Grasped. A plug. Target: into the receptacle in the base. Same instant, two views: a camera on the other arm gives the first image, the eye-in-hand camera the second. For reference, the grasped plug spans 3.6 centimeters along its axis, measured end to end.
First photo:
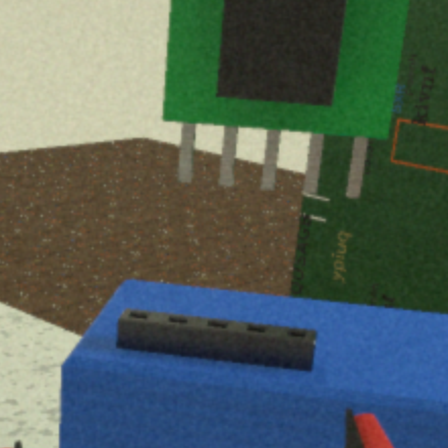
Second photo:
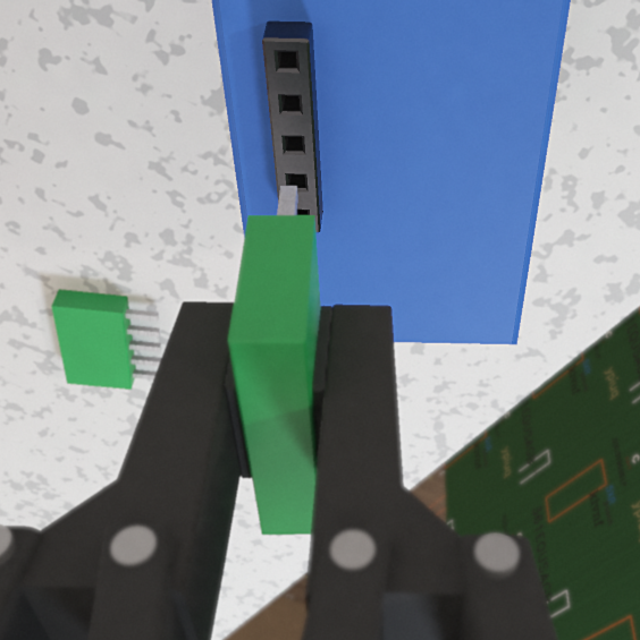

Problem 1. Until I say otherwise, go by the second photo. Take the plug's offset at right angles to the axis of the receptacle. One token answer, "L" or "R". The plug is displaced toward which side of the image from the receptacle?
R
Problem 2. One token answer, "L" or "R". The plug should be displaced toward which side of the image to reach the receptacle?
L
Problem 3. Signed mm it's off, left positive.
-3.8 mm
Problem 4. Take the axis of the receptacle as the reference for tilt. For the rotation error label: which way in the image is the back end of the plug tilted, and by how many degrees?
Right, 2°
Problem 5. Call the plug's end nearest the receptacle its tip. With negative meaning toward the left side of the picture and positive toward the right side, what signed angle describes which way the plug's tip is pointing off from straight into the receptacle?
-2°
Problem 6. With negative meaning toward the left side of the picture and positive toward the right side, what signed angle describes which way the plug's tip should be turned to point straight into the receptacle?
+2°
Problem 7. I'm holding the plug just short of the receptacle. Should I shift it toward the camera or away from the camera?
I should shift it toward the camera.
